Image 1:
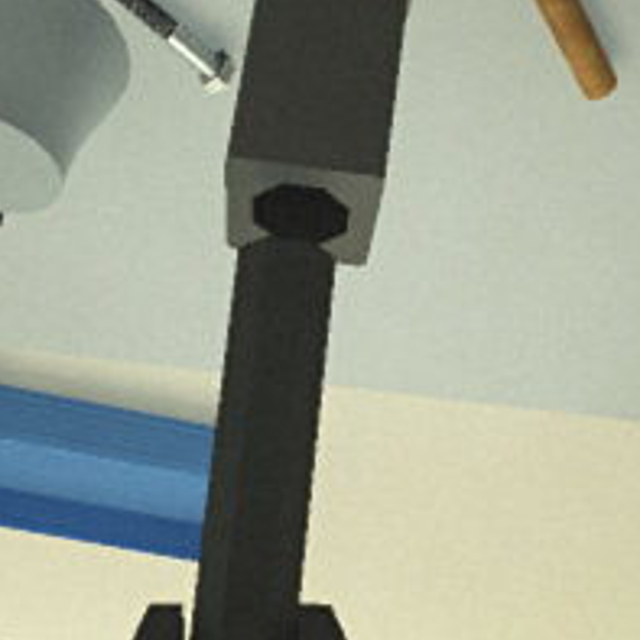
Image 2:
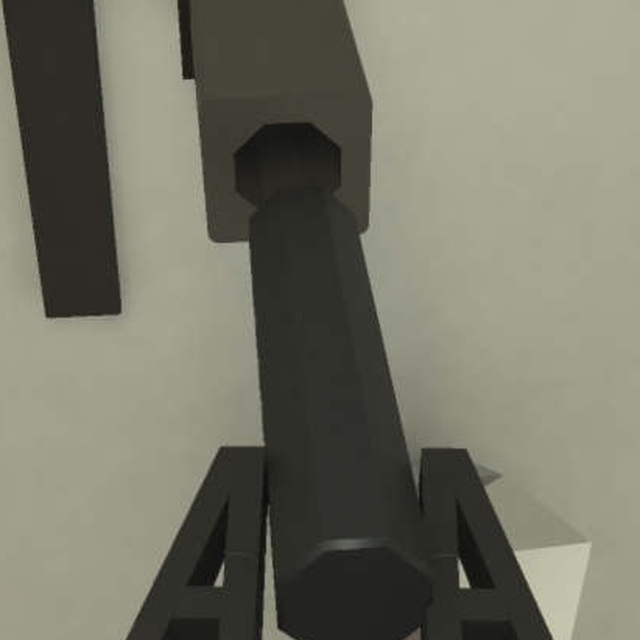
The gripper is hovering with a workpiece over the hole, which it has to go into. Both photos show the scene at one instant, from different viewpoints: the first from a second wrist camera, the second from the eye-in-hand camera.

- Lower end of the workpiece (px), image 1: (287, 258)
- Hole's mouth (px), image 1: (300, 215)
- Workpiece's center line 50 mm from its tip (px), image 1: (247, 601)
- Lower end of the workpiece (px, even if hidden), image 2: (301, 233)
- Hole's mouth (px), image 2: (288, 170)
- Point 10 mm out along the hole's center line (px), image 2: (295, 210)
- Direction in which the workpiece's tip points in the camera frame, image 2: [-0.11, -0.54, 0.83]
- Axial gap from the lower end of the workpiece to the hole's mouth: 10 mm
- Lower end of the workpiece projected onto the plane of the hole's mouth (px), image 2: (294, 193)
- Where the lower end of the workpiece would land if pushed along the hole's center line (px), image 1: (296, 199)
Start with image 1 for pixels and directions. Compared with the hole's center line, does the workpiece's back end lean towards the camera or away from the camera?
Away
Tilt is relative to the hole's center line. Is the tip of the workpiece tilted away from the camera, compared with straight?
No
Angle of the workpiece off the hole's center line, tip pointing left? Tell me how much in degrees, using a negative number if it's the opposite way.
+2
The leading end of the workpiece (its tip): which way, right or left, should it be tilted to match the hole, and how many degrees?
Right, 2°
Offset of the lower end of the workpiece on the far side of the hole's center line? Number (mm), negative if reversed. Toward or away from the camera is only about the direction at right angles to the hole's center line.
-4
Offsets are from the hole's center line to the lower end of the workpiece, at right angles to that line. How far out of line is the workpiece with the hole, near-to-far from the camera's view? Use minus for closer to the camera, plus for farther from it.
-4 mm
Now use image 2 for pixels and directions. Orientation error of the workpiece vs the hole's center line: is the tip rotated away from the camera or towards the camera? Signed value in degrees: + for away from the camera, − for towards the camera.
+7
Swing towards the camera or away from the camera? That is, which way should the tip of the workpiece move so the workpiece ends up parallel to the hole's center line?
Towards
